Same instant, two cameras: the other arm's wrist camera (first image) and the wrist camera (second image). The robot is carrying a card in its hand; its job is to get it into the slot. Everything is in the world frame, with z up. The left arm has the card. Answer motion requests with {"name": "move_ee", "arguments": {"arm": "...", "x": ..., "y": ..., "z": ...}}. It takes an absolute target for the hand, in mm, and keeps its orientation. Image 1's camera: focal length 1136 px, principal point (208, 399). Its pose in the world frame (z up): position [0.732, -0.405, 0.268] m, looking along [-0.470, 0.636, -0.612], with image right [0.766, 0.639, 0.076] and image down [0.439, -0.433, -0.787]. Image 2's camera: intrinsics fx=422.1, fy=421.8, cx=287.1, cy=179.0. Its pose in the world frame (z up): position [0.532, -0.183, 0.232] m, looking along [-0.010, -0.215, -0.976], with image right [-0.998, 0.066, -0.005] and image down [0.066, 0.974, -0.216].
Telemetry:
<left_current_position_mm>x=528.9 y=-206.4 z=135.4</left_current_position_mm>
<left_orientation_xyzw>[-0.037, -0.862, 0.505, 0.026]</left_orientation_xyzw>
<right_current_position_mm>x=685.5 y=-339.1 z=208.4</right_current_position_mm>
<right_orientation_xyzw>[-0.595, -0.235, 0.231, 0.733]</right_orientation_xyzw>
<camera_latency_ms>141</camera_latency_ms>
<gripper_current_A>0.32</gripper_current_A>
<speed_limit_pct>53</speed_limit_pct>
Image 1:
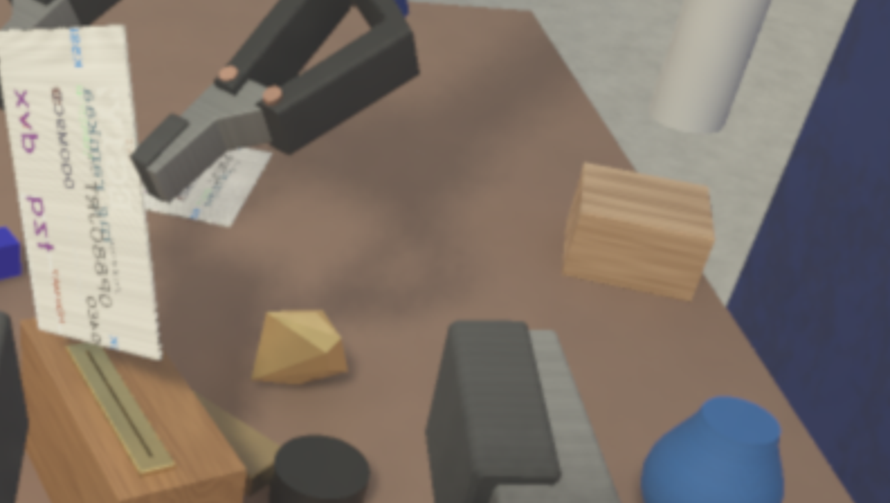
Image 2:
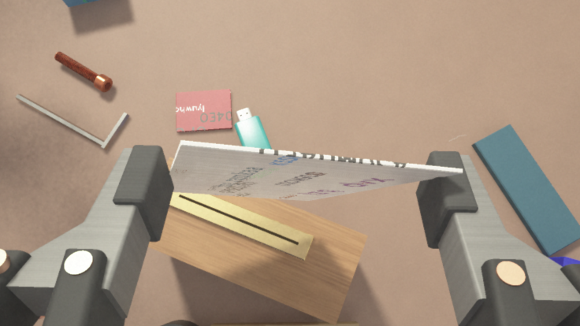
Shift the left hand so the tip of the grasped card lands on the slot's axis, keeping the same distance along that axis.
{"name": "move_ee", "arguments": {"arm": "left", "x": 532.1, "y": -200.5, "z": 135.4}}
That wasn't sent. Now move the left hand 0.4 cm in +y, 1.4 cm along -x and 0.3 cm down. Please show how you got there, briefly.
Now at x=528.9 y=-206.4 z=135.4
Move by x=-14.0 y=4.0 z=-3.0
x: 528.9 - 14.0 = 514.9
y: -206.4 + 4.0 = -202.4
z: 135.4 - 3.0 = 132.4
=> {"name": "move_ee", "arguments": {"arm": "left", "x": 514.9, "y": -202.4, "z": 132.4}}
